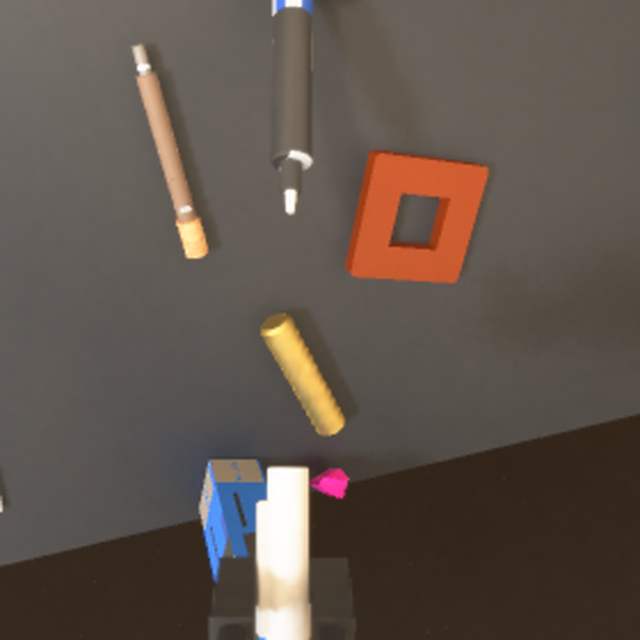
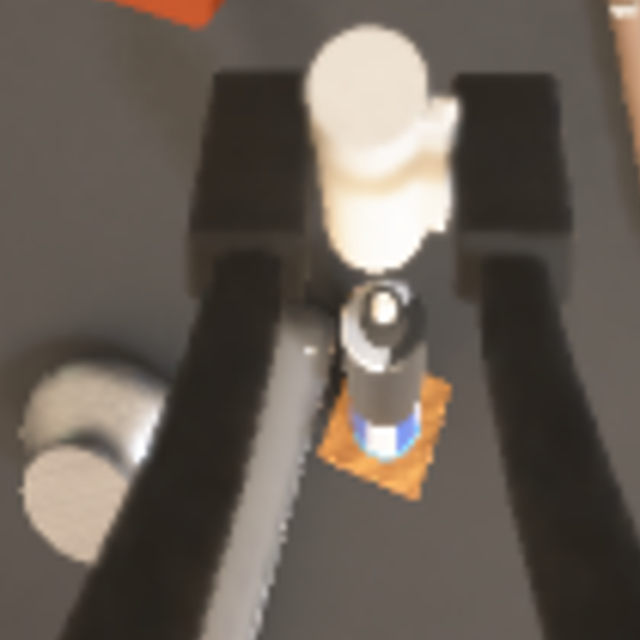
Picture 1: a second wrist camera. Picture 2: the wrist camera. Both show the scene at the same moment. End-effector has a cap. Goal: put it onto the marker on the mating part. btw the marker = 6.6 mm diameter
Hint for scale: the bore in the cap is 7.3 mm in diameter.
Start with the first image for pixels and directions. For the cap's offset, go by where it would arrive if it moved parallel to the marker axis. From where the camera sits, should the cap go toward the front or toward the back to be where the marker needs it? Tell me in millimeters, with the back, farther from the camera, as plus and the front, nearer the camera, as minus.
+6.9 mm
